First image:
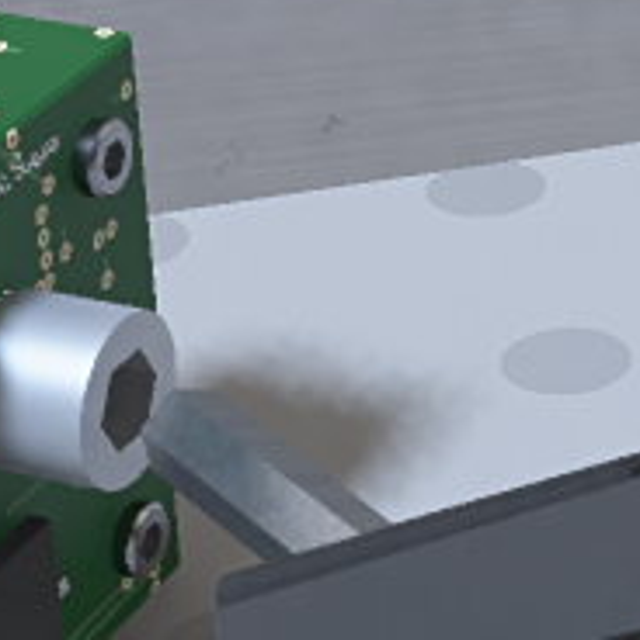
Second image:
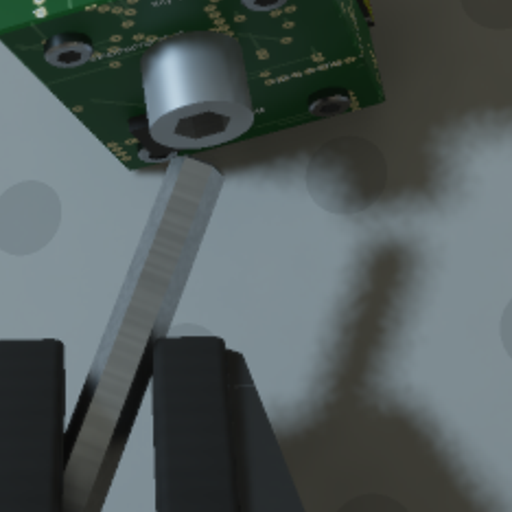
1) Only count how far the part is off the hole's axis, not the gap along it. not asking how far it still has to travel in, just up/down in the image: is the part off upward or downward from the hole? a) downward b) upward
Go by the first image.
a
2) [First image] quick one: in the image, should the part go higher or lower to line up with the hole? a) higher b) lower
a
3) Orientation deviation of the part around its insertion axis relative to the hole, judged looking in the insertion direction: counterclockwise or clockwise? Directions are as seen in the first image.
clockwise
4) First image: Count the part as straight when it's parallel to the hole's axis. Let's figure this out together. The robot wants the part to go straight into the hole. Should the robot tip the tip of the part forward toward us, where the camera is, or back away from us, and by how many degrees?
Forward toward us, 25 degrees.
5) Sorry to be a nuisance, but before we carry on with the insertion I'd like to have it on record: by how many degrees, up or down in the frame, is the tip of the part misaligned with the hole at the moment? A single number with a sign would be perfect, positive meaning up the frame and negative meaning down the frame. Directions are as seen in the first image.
+17°
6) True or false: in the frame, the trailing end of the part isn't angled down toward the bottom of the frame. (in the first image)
False
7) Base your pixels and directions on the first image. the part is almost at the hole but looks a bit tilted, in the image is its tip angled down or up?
its tip is angled up.
